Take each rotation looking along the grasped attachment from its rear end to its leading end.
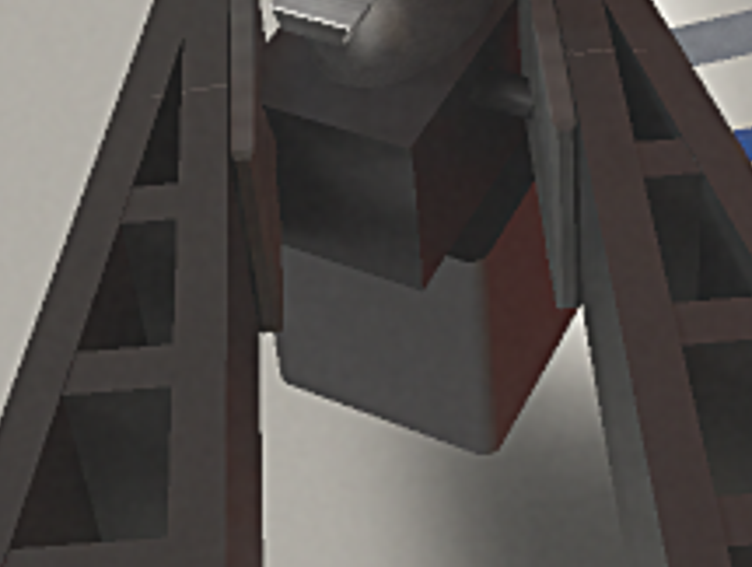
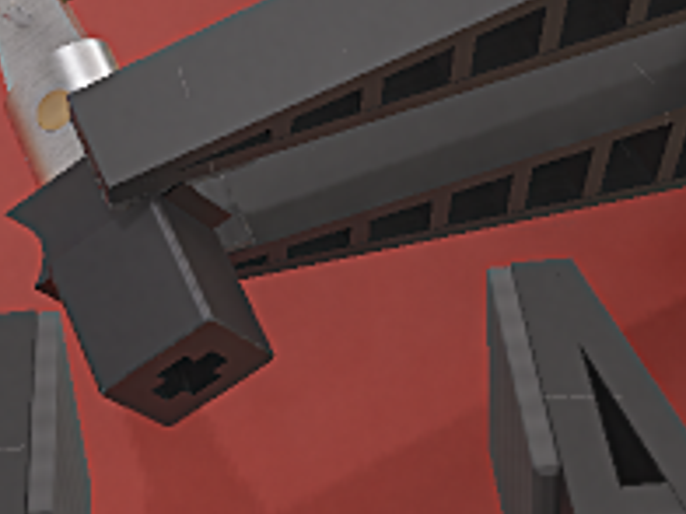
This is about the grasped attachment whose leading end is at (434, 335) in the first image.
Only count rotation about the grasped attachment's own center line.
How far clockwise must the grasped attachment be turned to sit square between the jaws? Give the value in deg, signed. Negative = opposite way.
-30
